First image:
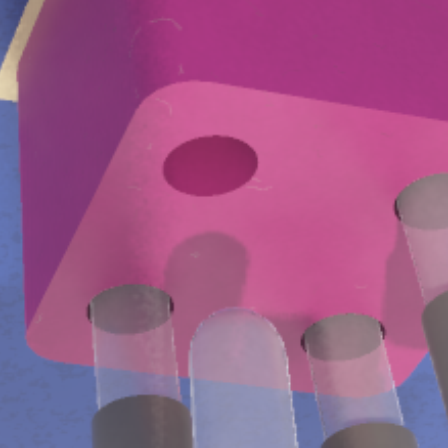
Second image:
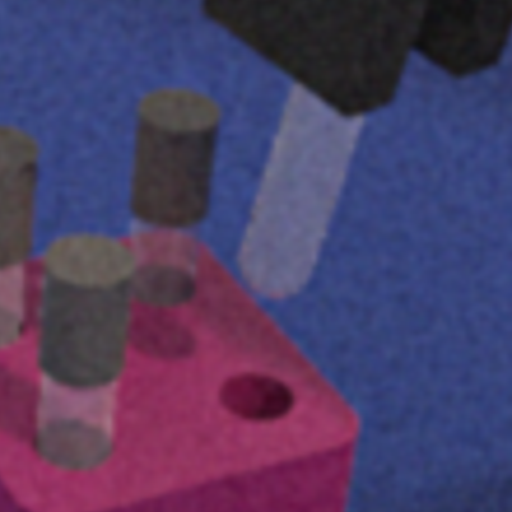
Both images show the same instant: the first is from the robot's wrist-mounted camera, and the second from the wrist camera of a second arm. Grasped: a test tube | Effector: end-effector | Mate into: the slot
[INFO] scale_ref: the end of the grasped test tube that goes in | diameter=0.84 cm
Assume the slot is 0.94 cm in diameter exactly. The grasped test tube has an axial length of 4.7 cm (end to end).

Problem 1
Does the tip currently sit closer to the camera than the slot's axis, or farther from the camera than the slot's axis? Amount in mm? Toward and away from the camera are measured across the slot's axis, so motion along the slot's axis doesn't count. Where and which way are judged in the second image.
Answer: 0 mm
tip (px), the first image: (234, 319)
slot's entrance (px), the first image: (210, 166)
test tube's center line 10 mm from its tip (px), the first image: (243, 421)
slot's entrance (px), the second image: (256, 397)
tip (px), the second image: (266, 289)
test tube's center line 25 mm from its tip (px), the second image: (323, 115)
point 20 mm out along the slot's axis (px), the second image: (275, 261)
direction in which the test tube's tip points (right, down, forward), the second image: [-0.19, 0.80, 0.57]
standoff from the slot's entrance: 16 mm
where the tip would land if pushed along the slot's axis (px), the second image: (252, 394)
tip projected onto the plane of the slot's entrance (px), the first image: (210, 170)
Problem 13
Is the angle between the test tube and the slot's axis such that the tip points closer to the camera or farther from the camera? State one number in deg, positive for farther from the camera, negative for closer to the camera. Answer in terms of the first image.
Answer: +8
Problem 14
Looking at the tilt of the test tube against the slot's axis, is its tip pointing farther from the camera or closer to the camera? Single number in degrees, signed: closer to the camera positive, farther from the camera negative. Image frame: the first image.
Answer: -8
